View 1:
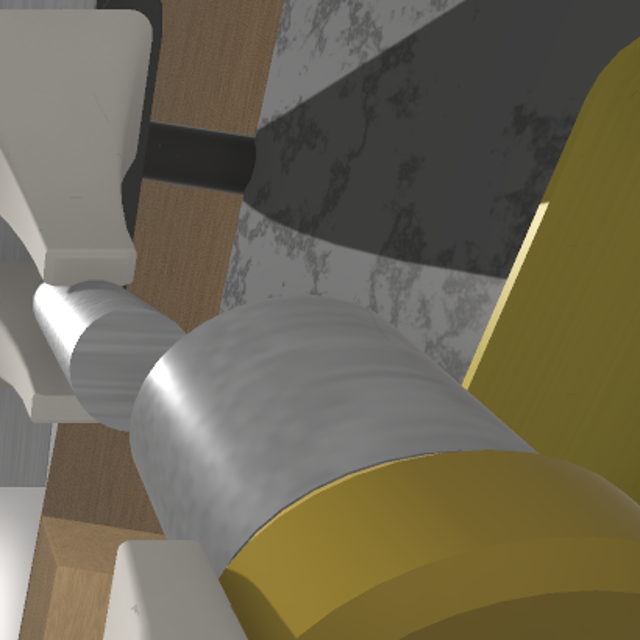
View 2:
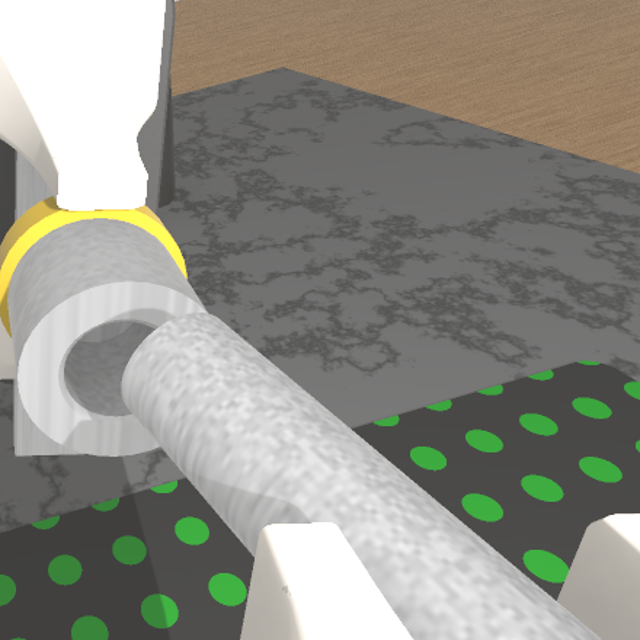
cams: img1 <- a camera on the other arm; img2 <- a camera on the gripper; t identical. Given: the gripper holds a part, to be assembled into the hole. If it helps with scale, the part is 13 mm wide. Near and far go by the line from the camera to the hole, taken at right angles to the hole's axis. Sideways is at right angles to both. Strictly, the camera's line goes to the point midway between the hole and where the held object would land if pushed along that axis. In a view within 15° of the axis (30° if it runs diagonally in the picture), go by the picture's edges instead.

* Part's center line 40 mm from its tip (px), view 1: (78, 309)
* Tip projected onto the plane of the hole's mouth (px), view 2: (148, 310)
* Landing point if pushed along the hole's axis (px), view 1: (169, 443)
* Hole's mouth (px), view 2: (121, 373)
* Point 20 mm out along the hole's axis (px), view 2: (165, 496)
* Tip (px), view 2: (176, 366)
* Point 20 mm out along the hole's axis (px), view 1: (192, 306)
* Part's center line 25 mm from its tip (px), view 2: (383, 573)
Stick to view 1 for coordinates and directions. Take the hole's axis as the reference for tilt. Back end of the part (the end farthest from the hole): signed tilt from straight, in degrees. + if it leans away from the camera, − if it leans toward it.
20.7°
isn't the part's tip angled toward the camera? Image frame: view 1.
yes
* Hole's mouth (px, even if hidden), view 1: (272, 419)
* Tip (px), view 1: (133, 370)
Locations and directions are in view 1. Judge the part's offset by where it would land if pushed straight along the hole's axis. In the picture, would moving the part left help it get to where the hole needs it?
No
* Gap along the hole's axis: 11.4 mm
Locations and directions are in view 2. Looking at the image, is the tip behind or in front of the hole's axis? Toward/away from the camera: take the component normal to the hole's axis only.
In front
